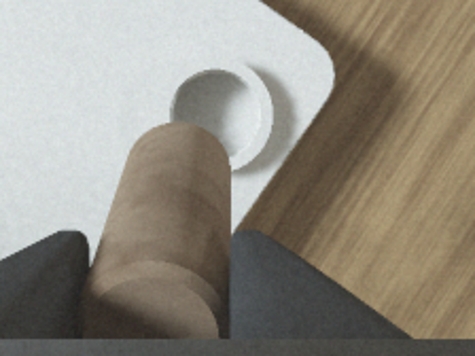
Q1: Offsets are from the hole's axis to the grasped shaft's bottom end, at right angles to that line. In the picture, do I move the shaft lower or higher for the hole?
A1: Move it higher in the picture.
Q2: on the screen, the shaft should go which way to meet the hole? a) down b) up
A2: b
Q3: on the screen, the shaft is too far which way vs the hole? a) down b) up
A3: a
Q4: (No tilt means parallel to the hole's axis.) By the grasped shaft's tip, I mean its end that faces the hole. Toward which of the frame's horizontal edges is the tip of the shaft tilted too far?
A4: Toward the top edge
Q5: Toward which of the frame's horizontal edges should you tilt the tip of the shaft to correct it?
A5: Toward the bottom edge
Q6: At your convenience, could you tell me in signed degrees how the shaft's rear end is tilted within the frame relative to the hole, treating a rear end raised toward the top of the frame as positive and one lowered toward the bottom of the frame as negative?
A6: -19°
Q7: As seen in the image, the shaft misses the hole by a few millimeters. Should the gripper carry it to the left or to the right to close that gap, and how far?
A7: To the right, 5.4 mm
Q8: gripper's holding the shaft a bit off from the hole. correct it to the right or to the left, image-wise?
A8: to the right
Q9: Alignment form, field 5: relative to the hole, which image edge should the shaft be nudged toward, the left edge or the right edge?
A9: Right edge
